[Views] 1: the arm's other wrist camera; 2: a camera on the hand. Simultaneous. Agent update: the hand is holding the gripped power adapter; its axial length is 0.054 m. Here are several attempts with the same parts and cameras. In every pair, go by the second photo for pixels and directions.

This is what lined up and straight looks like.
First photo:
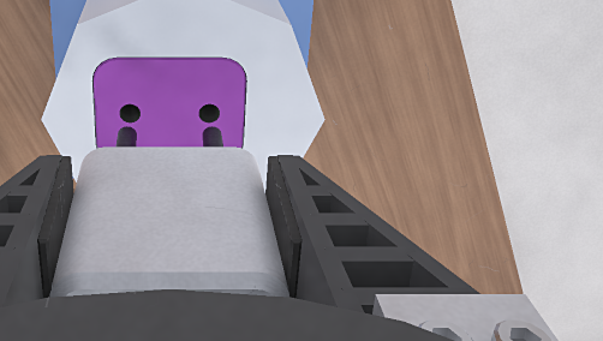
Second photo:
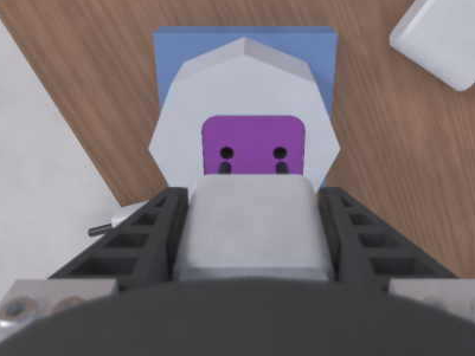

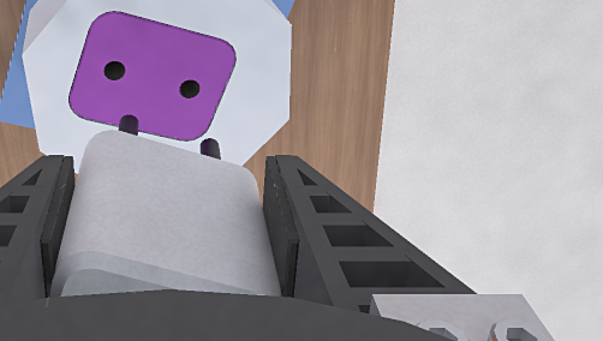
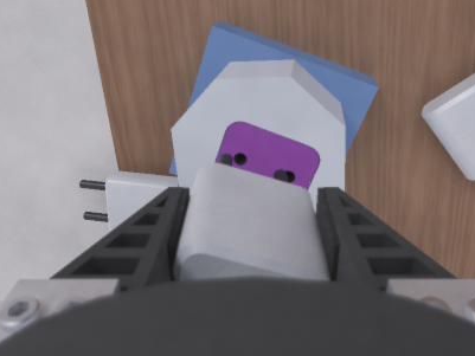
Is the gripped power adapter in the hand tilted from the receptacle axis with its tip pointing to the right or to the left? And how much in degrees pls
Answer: left, 8°
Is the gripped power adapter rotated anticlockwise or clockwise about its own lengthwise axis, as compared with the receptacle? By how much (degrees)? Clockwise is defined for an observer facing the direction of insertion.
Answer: 0°
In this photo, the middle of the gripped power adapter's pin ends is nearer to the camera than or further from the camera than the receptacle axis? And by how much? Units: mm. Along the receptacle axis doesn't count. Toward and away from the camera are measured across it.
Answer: nearer, 6 mm
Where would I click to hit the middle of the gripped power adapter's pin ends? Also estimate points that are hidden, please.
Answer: [253, 166]
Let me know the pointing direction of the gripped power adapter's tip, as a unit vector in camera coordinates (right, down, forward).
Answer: [0.00, -0.40, 0.92]
